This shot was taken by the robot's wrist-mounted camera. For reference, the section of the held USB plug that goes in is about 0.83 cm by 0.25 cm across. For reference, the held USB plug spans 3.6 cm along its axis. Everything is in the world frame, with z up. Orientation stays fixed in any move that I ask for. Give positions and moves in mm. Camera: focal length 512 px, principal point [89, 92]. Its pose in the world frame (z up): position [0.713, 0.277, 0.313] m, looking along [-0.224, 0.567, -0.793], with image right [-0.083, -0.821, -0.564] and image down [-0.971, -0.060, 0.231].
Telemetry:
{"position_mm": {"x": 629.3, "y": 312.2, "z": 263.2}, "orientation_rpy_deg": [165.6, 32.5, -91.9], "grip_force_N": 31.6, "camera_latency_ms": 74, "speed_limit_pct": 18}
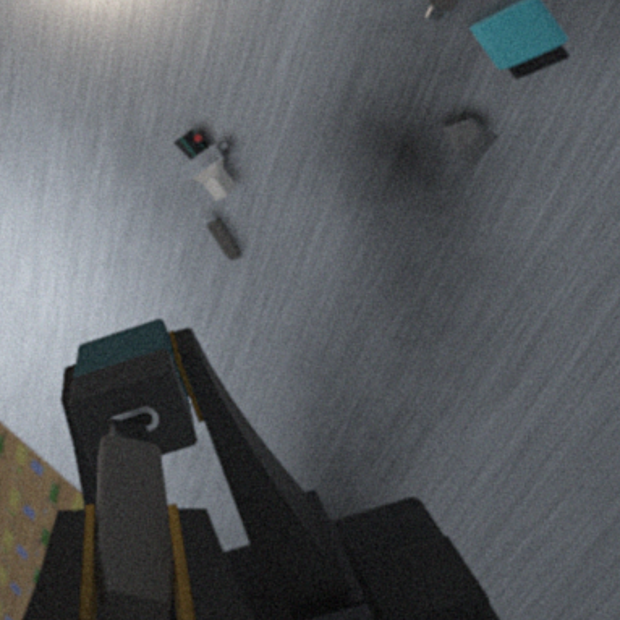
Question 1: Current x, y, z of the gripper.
{"x": 629.3, "y": 312.2, "z": 263.2}
